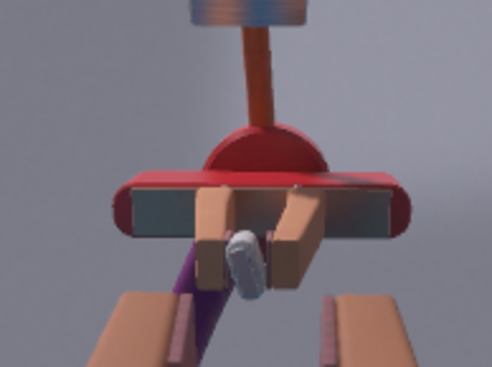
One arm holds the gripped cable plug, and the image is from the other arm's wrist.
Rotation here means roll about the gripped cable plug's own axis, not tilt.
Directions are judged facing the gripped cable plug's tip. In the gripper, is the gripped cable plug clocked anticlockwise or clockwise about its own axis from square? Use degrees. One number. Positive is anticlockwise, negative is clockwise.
+18

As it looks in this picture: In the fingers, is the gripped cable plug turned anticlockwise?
yes

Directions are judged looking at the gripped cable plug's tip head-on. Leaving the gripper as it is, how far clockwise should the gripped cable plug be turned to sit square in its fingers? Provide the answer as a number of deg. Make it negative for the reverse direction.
+18
